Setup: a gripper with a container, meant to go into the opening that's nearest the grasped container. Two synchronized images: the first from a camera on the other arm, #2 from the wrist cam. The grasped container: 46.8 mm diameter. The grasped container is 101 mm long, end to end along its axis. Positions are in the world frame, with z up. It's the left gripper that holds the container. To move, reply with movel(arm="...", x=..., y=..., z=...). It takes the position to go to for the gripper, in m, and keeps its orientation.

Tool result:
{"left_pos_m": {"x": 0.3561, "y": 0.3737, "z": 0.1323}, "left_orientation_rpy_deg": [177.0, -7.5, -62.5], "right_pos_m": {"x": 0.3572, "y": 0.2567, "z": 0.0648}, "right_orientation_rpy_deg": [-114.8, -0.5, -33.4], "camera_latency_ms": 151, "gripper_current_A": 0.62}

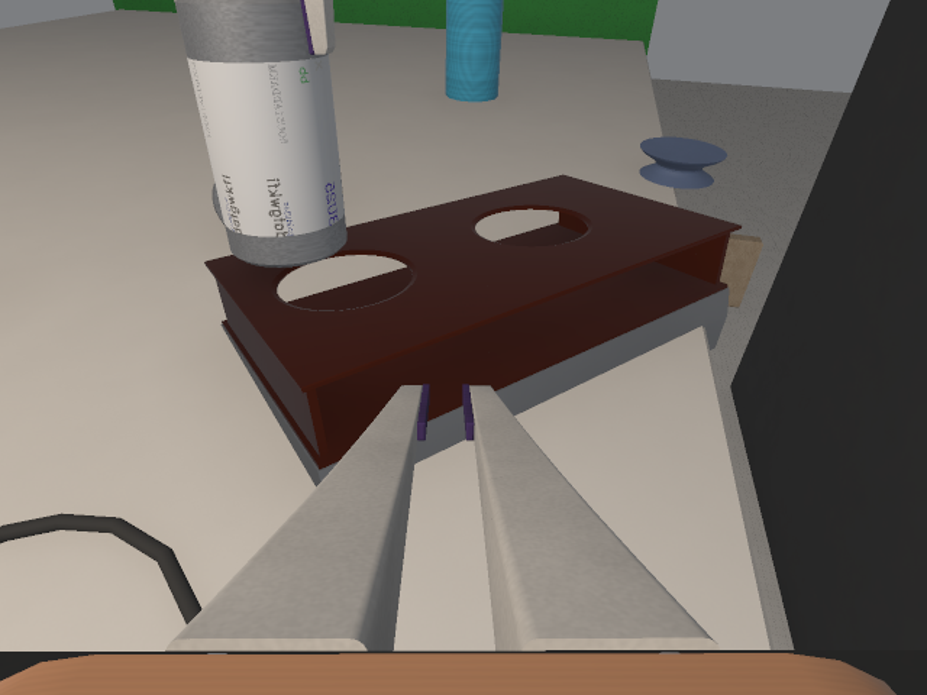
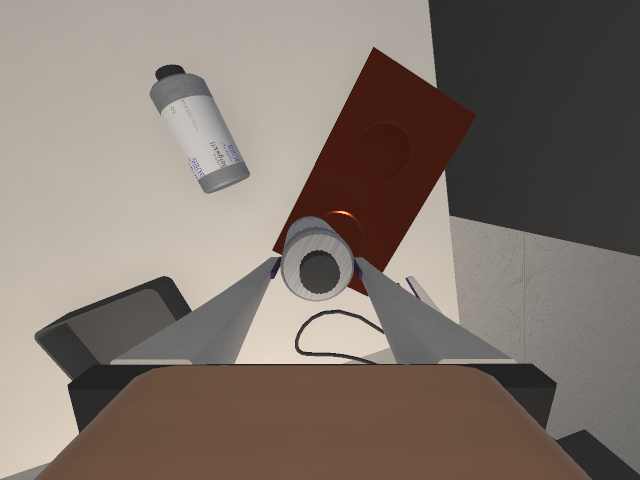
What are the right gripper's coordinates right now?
{"x": 0.3572, "y": 0.2567, "z": 0.0648}
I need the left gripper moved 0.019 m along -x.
movel(arm="left", x=0.3371, y=0.3737, z=0.1323)
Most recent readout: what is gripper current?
0.62 A
